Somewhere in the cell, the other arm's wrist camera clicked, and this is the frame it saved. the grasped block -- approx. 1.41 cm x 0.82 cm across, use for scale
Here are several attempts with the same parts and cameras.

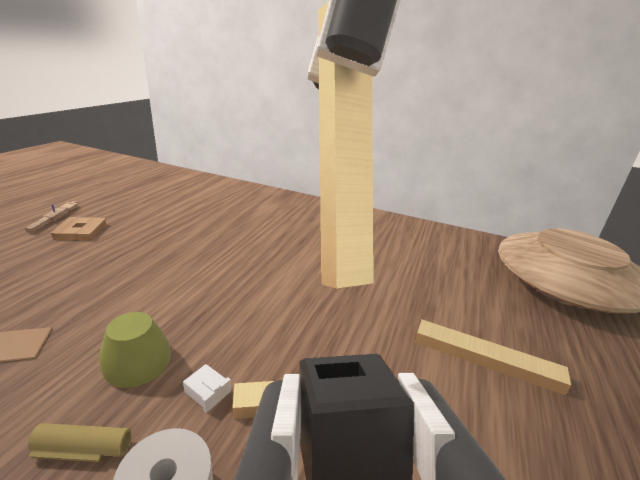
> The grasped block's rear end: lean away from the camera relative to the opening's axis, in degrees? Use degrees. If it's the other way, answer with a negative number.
+5
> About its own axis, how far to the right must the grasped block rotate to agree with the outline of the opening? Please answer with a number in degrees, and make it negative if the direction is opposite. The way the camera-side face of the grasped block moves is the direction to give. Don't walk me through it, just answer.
-23

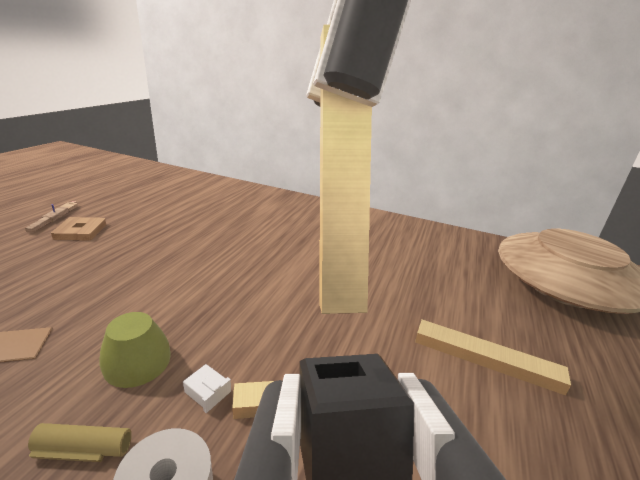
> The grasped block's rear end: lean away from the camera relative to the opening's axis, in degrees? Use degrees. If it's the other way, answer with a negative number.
0
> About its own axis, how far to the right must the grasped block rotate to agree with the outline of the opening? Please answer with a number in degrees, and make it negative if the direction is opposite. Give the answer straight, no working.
+4

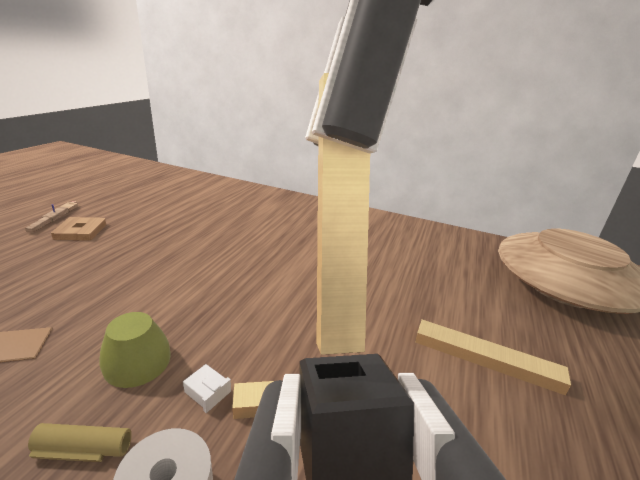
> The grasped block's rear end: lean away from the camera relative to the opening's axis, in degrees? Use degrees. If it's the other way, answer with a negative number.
0
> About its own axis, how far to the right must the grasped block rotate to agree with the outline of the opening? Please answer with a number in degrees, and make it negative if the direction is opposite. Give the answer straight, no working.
0

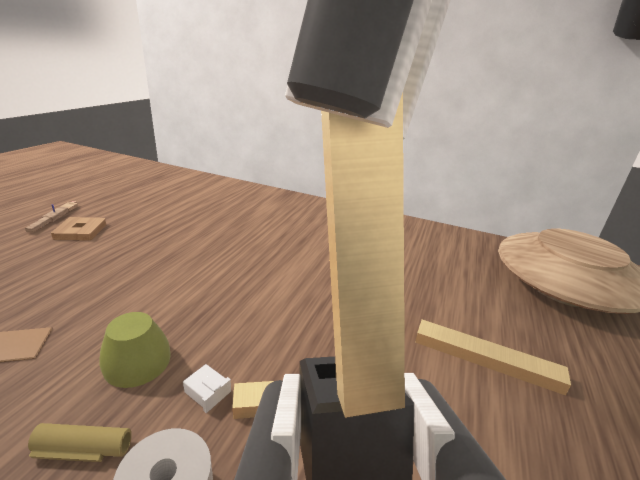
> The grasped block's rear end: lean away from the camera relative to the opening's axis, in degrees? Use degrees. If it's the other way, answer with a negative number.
-7
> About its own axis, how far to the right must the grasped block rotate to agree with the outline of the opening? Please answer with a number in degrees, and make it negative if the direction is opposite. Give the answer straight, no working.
+1

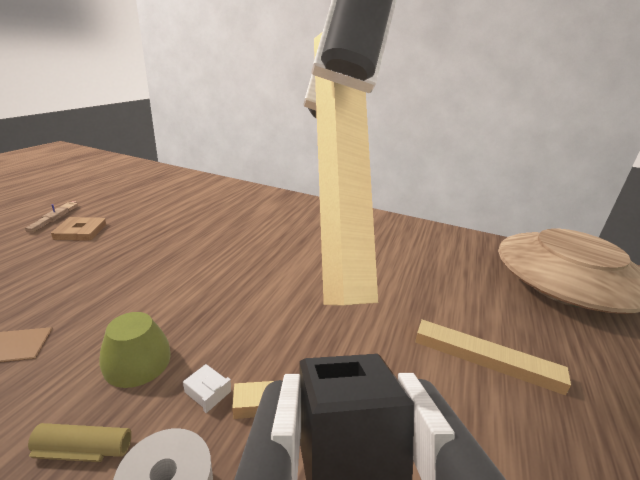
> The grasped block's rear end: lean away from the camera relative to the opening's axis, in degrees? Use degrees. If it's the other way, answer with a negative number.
+16
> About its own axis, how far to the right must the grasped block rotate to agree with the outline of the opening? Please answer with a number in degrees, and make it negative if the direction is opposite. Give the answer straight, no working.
-32

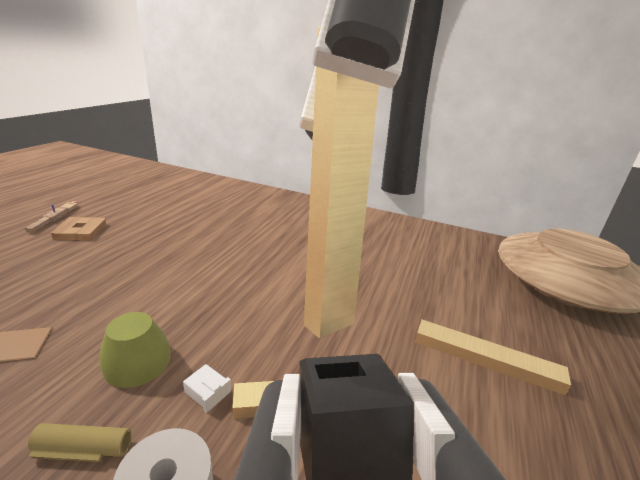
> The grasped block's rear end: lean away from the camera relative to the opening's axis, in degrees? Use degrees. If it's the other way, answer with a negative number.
-13
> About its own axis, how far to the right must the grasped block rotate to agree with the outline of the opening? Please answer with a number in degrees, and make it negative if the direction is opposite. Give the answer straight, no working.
-29

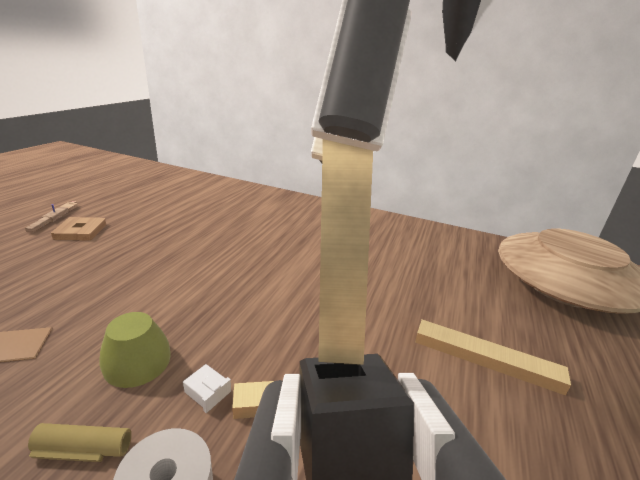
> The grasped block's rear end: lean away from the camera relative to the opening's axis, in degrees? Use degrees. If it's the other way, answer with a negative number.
-3
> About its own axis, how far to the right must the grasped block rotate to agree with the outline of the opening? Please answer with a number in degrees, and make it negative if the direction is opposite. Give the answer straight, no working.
+14

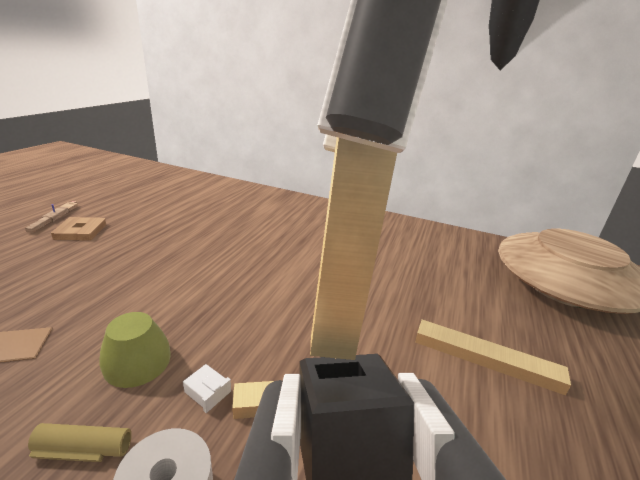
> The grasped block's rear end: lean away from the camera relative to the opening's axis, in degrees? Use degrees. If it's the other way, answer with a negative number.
-18
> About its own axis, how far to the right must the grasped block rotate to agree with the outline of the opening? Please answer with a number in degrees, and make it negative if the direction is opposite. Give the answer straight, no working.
+9
